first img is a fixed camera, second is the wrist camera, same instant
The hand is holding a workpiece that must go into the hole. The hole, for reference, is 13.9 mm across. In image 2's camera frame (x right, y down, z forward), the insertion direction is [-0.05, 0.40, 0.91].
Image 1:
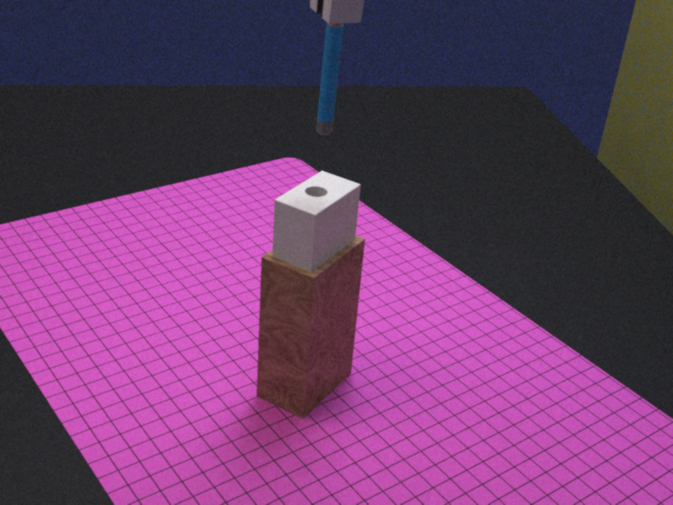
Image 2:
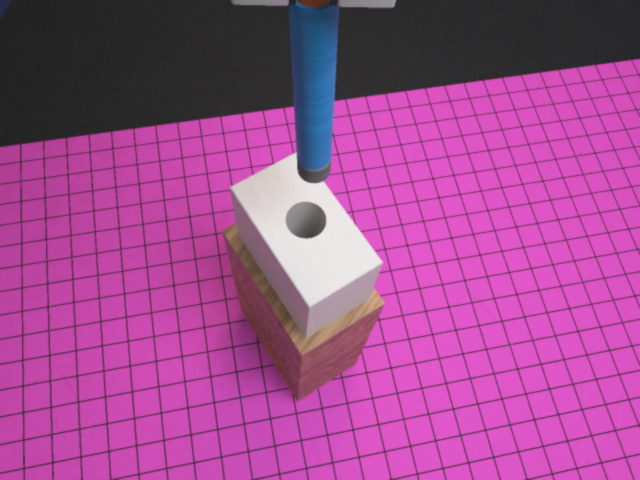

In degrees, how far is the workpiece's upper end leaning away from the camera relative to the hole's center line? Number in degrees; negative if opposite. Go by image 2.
-1

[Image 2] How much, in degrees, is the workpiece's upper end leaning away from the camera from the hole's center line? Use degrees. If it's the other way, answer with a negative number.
-1

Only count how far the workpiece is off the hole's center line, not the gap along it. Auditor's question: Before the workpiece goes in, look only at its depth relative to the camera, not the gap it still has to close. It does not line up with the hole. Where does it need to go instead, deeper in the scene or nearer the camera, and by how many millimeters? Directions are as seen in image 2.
Deeper in the scene, 2.8 mm

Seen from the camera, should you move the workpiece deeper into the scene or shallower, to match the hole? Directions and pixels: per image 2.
Deeper

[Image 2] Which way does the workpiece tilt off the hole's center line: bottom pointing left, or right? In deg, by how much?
Right, 2°

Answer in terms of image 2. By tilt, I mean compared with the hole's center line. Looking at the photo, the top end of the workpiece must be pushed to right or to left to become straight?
right

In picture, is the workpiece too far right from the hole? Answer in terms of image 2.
Yes

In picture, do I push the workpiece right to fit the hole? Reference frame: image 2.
No
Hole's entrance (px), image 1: (316, 191)
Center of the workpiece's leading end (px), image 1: (323, 132)
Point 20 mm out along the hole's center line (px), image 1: (318, 161)
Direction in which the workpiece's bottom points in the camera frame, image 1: [-0.10, 0.83, 0.54]
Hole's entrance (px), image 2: (306, 219)
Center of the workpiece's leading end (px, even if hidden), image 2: (314, 170)
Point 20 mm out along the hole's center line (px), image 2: (307, 191)
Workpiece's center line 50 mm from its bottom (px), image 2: (314, 46)
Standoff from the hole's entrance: 37.6 mm
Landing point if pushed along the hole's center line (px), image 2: (309, 227)
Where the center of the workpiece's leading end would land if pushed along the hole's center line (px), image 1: (319, 190)

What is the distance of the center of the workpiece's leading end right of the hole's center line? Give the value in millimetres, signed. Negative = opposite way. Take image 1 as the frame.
2.1
